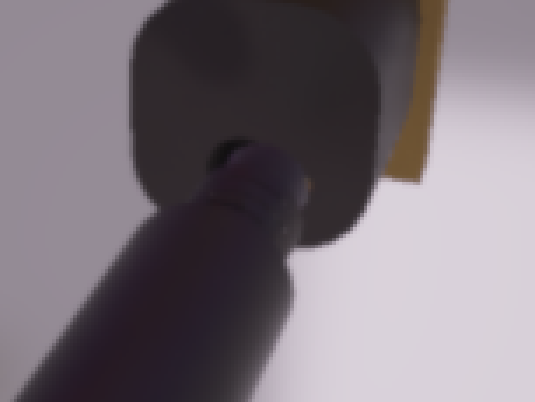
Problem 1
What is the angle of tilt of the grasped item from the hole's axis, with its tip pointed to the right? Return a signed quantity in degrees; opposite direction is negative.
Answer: 1

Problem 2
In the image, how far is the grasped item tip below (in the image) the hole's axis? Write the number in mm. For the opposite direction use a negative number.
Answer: -6.1

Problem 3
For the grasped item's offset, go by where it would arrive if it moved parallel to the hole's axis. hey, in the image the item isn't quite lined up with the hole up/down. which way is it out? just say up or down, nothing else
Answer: up

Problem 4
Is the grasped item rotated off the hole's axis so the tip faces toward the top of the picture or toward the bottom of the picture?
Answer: up

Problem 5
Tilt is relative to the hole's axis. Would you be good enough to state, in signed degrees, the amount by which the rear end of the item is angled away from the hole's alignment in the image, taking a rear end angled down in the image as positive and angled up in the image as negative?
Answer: +3°
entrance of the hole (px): [244, 174]
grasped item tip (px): [266, 180]
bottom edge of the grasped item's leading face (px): [265, 215]
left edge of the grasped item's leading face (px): [227, 174]
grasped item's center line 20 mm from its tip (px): [214, 269]
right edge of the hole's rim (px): [282, 180]
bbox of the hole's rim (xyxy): [206, 138, 282, 210]
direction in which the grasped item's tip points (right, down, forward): [0.33, -0.52, 0.79]
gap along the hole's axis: 12.0 mm
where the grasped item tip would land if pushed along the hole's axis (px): [291, 140]
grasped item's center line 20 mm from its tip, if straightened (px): [217, 262]
